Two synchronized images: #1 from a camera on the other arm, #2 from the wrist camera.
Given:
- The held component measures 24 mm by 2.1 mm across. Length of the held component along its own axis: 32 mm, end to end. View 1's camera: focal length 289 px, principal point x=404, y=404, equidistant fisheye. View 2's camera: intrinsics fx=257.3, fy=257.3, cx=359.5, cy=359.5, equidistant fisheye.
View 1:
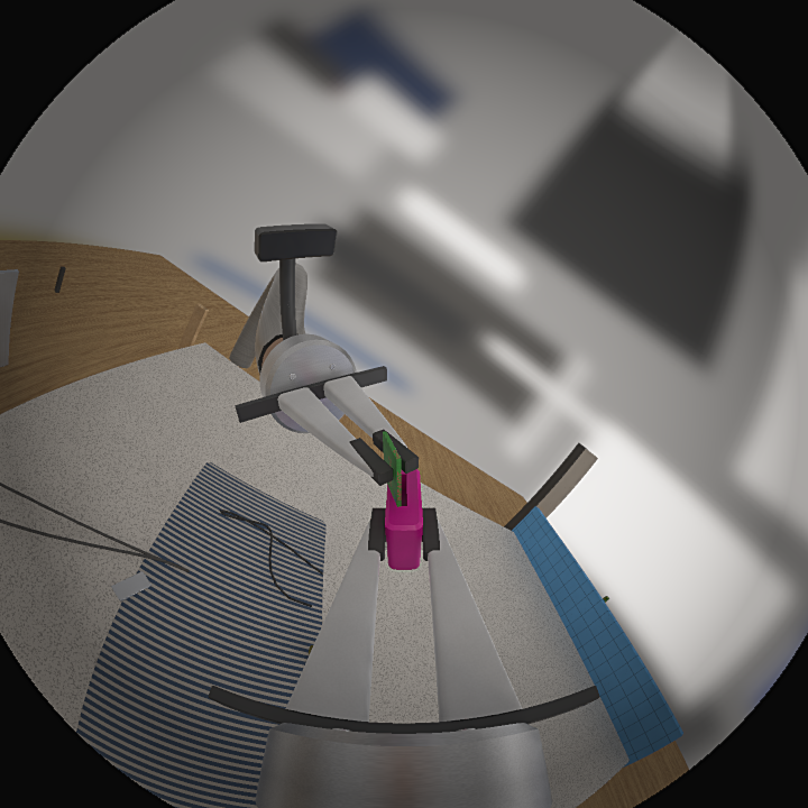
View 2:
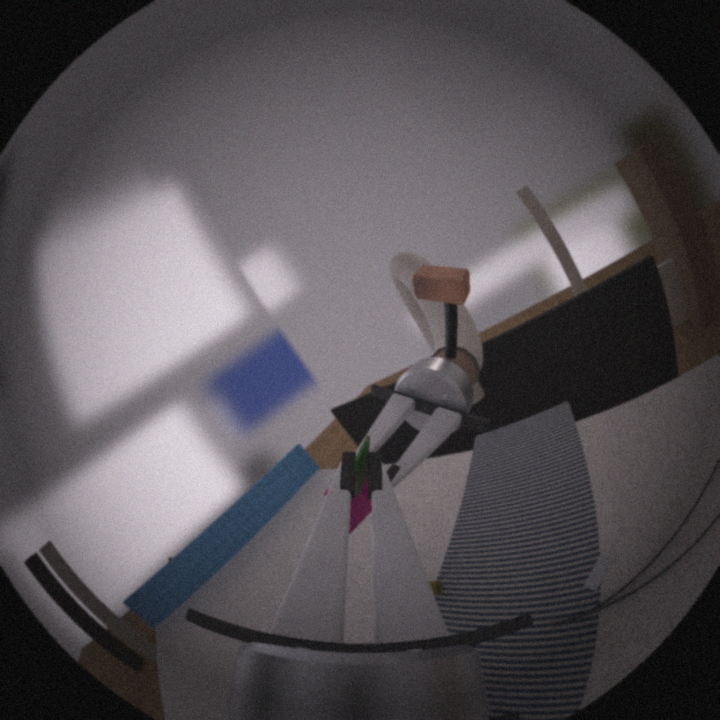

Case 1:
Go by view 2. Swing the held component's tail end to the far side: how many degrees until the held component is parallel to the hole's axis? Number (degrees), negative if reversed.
0
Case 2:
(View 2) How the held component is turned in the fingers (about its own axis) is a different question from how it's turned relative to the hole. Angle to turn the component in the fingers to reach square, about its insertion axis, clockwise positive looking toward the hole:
-17°
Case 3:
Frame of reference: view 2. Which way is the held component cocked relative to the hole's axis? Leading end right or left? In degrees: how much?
0 degrees
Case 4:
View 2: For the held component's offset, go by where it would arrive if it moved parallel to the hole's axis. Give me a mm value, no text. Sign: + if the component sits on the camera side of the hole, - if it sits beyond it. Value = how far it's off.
1.2
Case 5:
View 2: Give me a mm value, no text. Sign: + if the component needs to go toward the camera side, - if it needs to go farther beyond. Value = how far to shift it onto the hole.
-1.2
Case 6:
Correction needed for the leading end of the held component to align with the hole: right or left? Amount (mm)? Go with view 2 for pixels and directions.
left, 6.1 mm
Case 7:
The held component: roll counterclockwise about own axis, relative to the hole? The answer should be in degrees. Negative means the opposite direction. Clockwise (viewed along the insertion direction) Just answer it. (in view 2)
19
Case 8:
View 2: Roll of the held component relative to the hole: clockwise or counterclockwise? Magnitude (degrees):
counterclockwise, 19 degrees
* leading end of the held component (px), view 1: x=392, y=491
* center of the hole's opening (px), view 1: x=402, y=488
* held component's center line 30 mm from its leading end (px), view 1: x=391, y=447
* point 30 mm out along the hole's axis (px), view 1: x=402, y=444
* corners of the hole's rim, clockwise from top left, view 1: x=399, y=473, x=406, y=473, x=406, y=505, x=399, y=505
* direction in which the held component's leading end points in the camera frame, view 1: [0.00, 0.89, 0.46]
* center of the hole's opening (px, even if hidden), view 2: x=353, y=481
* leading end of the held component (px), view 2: x=362, y=482
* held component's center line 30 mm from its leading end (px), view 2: x=362, y=449
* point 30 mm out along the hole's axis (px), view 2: x=352, y=448
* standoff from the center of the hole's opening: 0.2 mm
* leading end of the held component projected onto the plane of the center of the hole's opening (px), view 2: x=362, y=482
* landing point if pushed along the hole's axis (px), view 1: x=392, y=491
